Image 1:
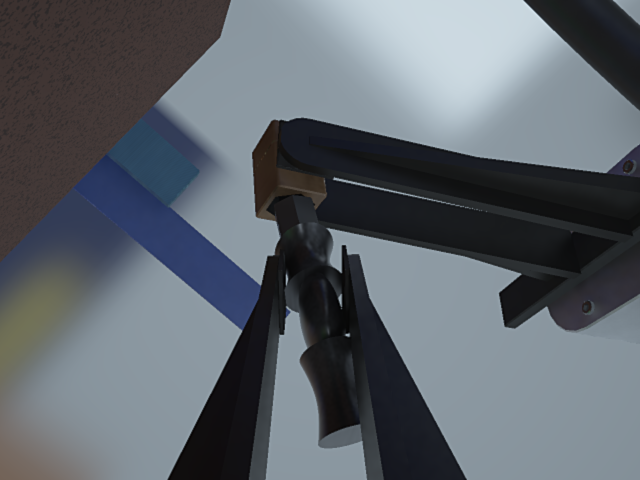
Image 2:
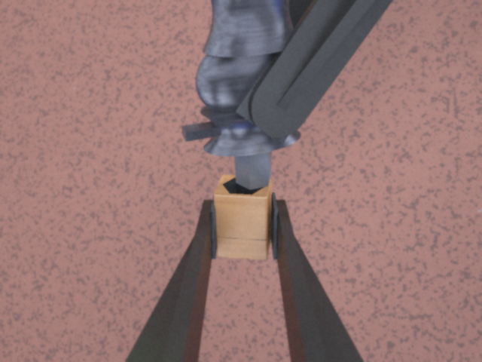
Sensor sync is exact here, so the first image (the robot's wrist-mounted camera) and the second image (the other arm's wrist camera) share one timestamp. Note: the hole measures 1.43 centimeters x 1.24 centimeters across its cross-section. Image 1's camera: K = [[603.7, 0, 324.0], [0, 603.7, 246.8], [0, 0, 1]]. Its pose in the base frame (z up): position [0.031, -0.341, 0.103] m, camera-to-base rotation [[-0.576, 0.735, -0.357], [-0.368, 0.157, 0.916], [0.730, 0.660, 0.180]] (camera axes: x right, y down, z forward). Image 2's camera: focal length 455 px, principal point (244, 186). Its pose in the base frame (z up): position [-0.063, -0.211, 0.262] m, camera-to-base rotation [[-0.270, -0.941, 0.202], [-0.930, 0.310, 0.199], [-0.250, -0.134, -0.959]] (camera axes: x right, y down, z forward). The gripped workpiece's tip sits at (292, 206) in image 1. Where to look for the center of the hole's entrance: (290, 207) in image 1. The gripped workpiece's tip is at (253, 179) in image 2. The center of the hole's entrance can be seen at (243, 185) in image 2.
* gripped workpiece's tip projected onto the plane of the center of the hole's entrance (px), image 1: (292, 200)

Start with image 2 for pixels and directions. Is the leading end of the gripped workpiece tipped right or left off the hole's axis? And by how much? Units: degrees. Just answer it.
0.3° right
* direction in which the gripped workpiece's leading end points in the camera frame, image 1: [-0.23, -0.87, 0.43]
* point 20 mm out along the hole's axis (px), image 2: (242, 127)
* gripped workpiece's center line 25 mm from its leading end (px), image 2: (252, 109)
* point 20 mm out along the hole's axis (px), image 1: (296, 269)
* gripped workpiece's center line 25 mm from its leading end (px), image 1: (312, 286)

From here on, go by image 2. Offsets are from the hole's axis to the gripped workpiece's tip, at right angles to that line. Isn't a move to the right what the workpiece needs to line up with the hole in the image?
No

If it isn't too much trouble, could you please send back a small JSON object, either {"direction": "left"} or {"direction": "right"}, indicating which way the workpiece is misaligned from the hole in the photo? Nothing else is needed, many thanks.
{"direction": "right"}
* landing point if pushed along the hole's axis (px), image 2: (253, 184)

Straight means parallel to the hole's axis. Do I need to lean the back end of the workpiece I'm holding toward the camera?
No.

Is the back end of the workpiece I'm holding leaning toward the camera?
Yes.

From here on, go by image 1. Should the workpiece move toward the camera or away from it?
away
